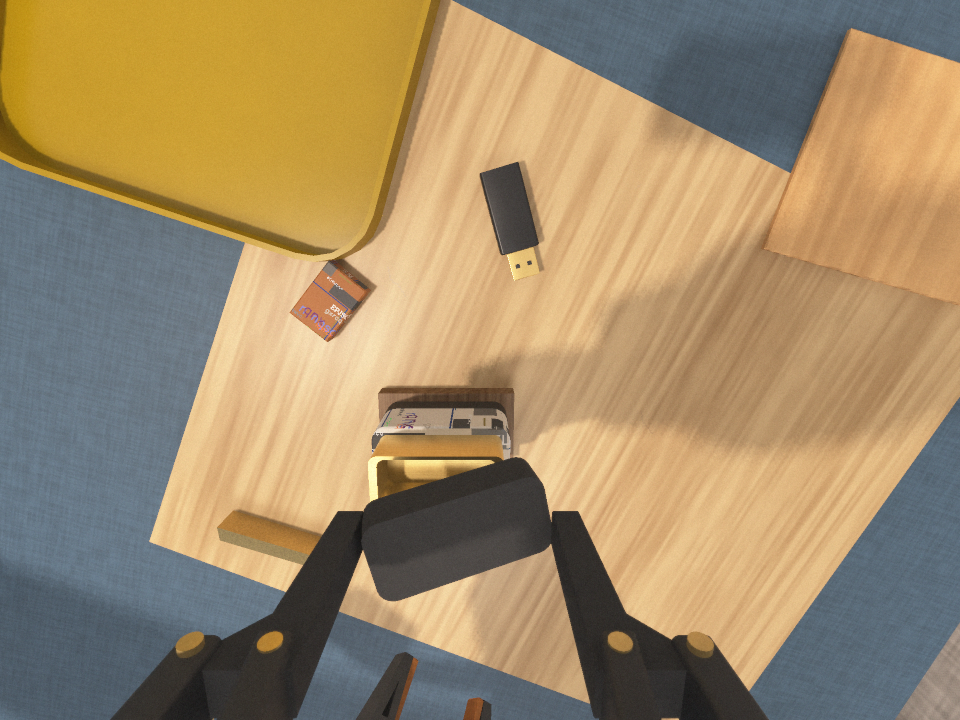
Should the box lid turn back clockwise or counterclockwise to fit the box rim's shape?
clockwise
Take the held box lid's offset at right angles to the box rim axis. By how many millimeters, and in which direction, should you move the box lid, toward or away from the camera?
3.2 mm away from the camera
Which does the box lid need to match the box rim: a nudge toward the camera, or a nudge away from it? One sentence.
It needs a nudge away from the camera.
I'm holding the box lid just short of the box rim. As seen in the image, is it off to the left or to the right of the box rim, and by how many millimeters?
To the right, 7.3 mm
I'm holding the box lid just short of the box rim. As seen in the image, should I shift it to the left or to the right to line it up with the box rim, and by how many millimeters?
To the left, 7.3 mm
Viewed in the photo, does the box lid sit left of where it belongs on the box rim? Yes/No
No
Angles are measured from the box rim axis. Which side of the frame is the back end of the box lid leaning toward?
Right
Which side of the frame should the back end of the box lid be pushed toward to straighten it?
Left
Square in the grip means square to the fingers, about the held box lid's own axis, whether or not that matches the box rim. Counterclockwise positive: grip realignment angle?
-12°
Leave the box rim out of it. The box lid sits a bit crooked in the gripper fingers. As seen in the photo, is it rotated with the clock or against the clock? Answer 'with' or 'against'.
against
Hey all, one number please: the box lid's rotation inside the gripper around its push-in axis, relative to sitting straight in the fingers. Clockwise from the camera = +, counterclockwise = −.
-12°
